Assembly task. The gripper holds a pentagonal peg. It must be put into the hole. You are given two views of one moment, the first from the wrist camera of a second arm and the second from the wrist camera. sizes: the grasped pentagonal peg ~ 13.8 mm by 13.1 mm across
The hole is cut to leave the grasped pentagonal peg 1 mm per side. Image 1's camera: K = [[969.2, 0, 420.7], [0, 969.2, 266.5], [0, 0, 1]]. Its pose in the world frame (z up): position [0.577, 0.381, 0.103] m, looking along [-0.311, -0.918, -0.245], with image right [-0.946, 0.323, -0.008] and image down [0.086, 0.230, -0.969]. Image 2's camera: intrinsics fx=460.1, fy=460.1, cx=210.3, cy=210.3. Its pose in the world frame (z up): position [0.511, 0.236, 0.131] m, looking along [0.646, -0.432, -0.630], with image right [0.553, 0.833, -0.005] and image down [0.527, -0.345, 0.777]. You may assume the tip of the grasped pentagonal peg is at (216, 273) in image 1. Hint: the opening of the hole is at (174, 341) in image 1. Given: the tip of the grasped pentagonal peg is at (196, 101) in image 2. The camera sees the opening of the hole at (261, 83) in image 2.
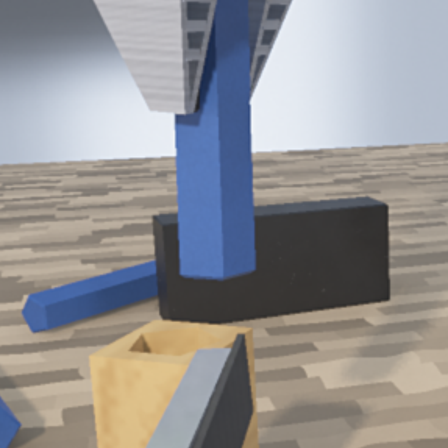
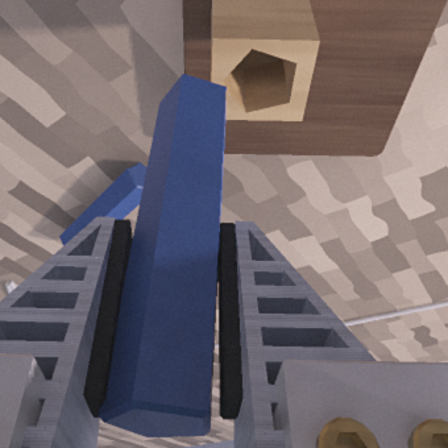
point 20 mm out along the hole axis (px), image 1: (166, 231)
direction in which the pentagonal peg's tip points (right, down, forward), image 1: [-0.01, 0.98, 0.20]
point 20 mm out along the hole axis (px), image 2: (267, 147)
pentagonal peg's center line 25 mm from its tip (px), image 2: (185, 197)
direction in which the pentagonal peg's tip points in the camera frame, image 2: [0.05, -0.77, 0.63]
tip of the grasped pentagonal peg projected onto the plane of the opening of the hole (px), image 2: (197, 74)
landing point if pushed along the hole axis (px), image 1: (219, 319)
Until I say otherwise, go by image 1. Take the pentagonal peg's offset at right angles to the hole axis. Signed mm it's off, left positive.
-8 mm
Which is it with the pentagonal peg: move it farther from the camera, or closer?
Move it closer to the camera, 11 mm.
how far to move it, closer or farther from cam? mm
closer, 11 mm
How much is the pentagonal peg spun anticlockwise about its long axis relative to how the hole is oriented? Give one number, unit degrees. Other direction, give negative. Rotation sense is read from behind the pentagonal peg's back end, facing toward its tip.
2
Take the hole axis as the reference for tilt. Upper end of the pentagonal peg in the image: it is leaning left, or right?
right
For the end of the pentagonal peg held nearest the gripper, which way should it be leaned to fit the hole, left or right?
left
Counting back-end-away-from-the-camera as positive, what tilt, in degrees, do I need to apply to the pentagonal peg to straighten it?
-2 degrees
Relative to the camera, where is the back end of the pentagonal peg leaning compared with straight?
Away from the camera
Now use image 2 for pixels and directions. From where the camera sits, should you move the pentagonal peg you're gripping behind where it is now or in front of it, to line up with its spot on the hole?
Behind
